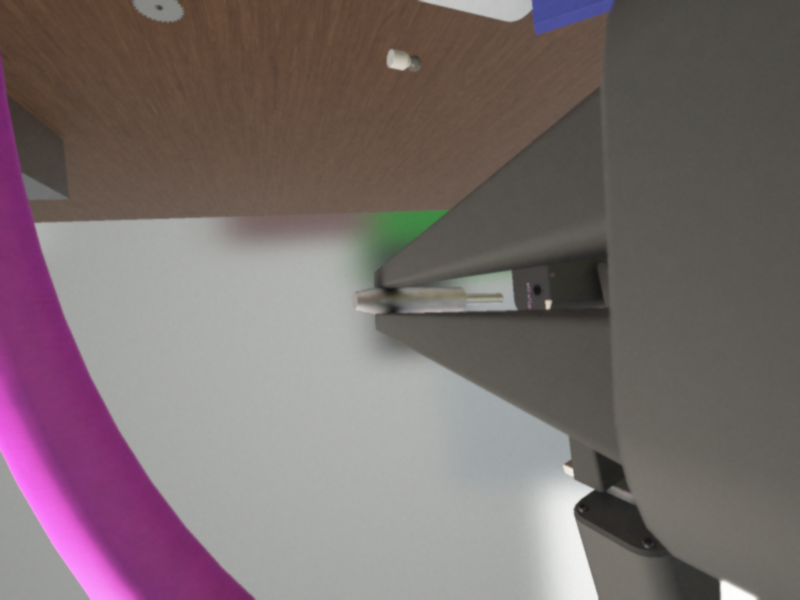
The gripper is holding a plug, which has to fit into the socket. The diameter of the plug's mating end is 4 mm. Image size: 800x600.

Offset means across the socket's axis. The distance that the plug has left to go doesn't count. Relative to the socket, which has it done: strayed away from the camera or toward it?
toward
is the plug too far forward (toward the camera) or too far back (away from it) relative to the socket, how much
too far forward, 2.7 mm
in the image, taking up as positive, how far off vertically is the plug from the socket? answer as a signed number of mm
-2.1 mm
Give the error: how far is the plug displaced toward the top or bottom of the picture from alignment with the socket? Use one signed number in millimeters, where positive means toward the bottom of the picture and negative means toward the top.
+2.1 mm
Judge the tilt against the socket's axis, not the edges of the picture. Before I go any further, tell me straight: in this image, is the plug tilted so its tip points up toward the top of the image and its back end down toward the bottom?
No
